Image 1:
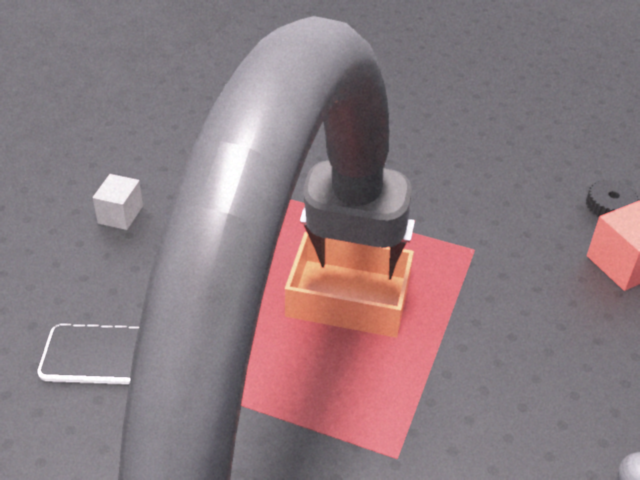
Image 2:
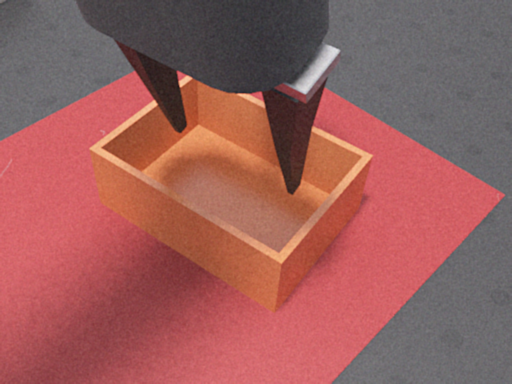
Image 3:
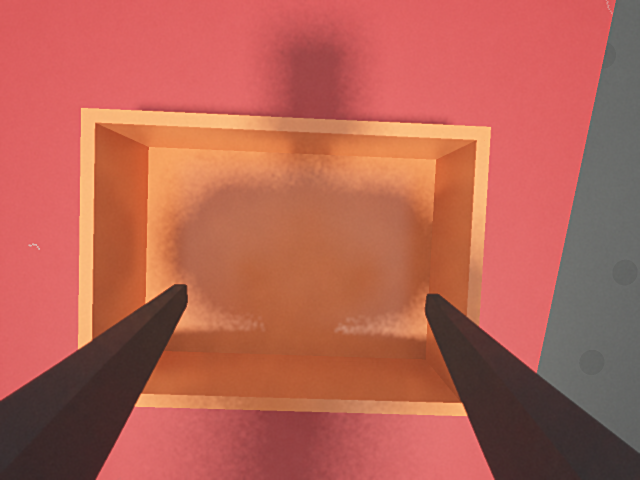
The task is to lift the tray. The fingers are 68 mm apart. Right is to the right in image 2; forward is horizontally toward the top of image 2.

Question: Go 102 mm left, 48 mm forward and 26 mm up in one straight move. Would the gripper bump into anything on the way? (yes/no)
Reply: no
